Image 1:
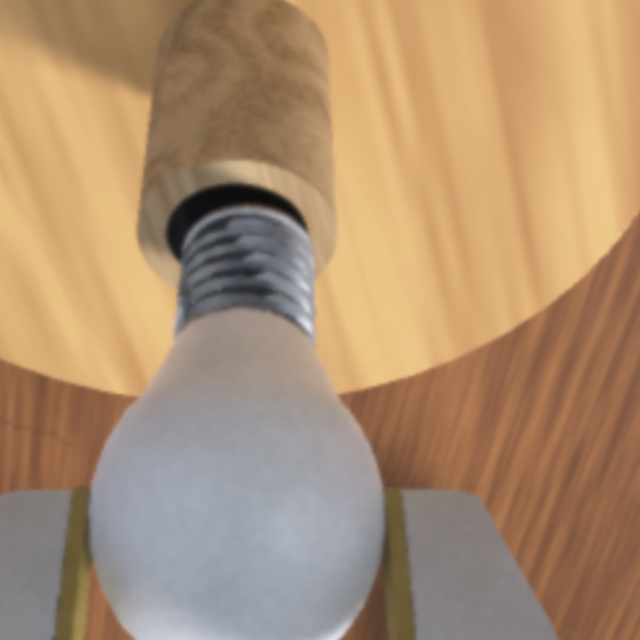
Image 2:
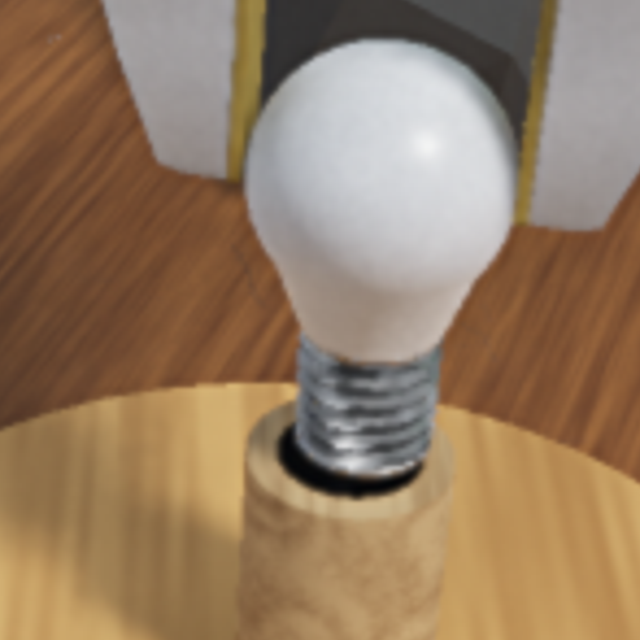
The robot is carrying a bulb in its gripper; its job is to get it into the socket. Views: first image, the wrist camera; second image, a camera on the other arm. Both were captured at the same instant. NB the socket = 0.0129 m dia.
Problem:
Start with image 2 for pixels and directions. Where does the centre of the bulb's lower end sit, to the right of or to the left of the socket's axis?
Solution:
right
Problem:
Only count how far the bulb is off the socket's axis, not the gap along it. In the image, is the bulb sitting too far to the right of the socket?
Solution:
Yes
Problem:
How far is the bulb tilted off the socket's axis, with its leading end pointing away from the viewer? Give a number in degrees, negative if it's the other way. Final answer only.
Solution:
-0.5
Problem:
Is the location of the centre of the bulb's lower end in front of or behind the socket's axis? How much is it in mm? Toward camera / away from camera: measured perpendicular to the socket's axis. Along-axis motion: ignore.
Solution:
in front, 0.1 mm
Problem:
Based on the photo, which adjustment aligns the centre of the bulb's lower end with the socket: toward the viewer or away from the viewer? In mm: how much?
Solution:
away, 0.1 mm
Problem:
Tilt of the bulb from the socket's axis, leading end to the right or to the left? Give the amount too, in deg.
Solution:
right, 0.8°
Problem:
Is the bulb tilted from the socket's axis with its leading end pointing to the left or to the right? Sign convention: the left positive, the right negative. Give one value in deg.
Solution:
-0.8
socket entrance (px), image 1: [236, 235]
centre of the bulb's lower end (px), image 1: [248, 250]
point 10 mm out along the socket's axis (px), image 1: [234, 324]
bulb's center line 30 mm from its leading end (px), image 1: [234, 571]
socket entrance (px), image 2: [350, 453]
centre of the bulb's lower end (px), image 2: [364, 438]
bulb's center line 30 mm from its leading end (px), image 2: [385, 126]
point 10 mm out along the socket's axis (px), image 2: [358, 357]
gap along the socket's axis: 1.8 mm
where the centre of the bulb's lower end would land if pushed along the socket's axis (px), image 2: [362, 455]
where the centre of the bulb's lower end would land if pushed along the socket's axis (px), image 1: [248, 235]
